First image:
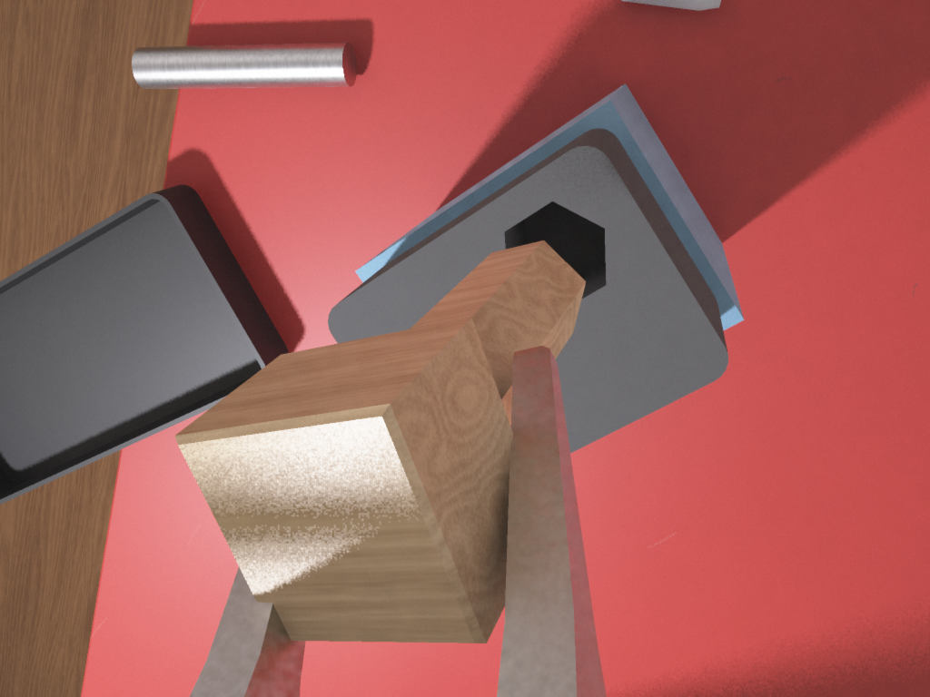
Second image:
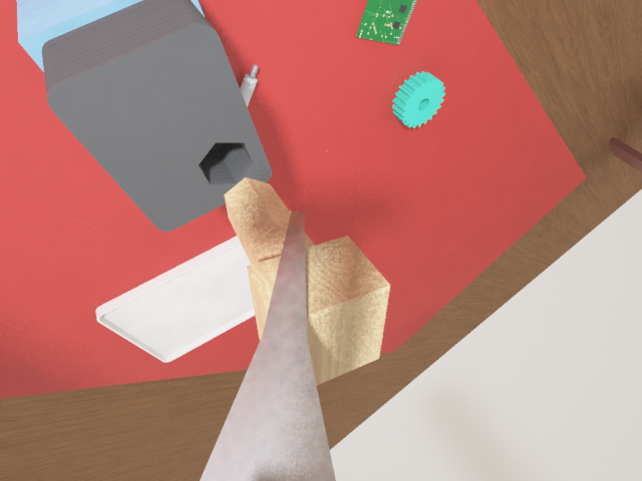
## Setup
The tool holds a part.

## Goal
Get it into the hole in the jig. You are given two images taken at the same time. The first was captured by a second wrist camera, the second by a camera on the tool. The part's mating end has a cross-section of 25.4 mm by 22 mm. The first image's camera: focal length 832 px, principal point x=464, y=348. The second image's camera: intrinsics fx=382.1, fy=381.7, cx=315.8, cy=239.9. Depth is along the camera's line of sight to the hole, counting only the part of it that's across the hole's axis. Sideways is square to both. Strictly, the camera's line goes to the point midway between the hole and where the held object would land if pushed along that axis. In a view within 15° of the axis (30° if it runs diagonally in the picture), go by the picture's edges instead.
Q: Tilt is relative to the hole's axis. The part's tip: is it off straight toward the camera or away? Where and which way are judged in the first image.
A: Toward, by 9°.
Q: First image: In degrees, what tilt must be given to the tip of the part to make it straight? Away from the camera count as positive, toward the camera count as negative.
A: +9°
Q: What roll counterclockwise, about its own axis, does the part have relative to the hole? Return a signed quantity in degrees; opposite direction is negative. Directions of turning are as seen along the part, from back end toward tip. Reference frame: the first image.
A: -16
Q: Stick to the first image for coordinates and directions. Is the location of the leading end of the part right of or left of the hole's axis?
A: Left
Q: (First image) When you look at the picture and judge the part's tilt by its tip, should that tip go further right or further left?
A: The tip should go further left.
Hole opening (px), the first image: x=555, y=258
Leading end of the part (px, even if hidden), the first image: x=533, y=291
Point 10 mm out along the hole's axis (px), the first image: x=550, y=268
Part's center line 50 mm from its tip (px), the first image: x=445, y=396
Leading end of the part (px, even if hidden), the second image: x=248, y=200
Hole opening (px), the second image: x=226, y=164
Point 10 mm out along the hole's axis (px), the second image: x=233, y=175
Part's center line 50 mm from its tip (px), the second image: x=287, y=264
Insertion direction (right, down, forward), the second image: [-0.46, -0.68, 0.57]
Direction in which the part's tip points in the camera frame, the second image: [-0.42, -0.56, 0.71]
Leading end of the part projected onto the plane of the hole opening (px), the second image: x=227, y=162
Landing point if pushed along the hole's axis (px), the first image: x=550, y=258
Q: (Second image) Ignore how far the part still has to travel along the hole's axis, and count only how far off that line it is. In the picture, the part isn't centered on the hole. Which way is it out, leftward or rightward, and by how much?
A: Rightward, 1 mm
